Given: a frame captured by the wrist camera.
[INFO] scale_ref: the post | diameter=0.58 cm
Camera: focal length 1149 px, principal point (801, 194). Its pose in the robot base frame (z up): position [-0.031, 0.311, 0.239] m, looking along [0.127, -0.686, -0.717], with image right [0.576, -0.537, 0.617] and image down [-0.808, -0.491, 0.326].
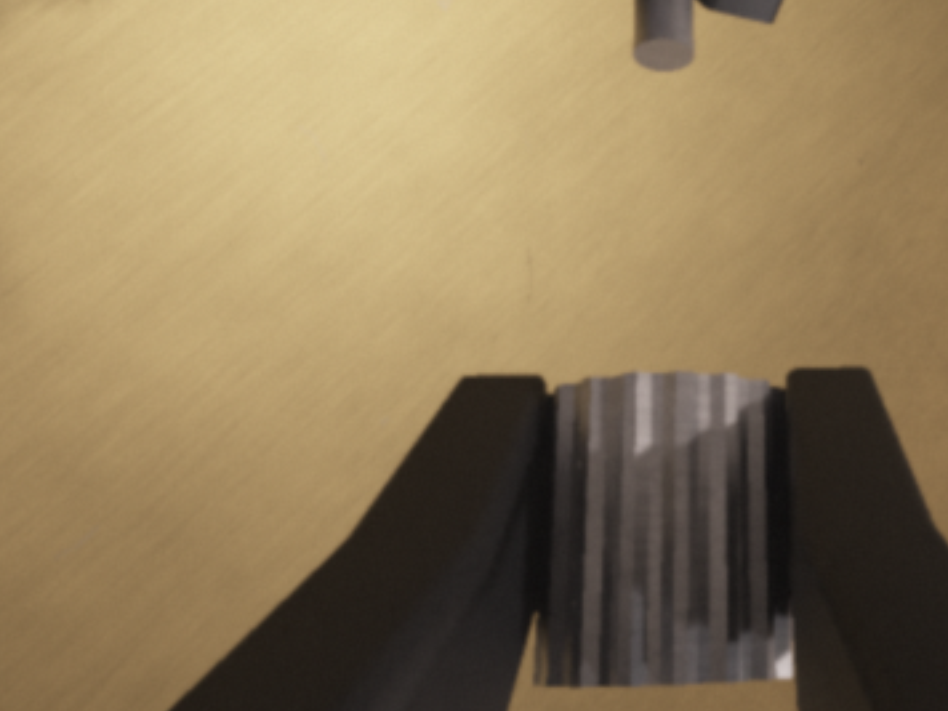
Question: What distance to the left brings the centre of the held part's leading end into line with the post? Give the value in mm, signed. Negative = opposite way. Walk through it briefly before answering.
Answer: Leading end at (668, 395), post at (663, 55)
Gap along the axis ≈ 30.0 mm
Pushed straight on, it lands at (670, 107)
Its miss has a component of 7.4 px to the right
Scale that way ≈ 10.28 px/mm
Offset = 7.4 / 10.28 = 0.7 mm
Answer: 0.7
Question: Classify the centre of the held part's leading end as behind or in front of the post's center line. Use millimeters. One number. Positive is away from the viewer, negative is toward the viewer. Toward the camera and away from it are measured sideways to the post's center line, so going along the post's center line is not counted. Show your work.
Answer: Leading end at (668, 395), post at (663, 55)
Gap along the axis ≈ 30.0 mm
Pushed straight on, it lands at (670, 107)
Its miss has a component of 51.2 px away from the viewer
Scale that way ≈ 5.28 px/mm
Offset = 51.2 / 5.28 = 9.7 mm
Answer: 9.7
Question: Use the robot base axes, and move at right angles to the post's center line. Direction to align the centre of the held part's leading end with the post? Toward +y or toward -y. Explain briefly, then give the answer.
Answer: Move to the right ≈ -0.7 mm, along [0.58, -0.62, 0.53]
Move away from the viewer ≈ -9.7 mm, along [-0.30, -0.77, -0.57]
y: -0.7 × -0.62 + -9.7 × -0.77 = 7.9 mm
Answer: +y
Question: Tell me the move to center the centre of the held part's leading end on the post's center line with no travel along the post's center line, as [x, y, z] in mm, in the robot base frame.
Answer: [2.5, 7.9, 5.1]
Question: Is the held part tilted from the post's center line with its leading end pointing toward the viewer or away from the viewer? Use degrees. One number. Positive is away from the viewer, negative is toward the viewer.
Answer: -5
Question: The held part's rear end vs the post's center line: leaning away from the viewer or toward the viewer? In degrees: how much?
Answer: away, 5°
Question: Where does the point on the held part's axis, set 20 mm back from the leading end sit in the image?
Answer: (665, 632)
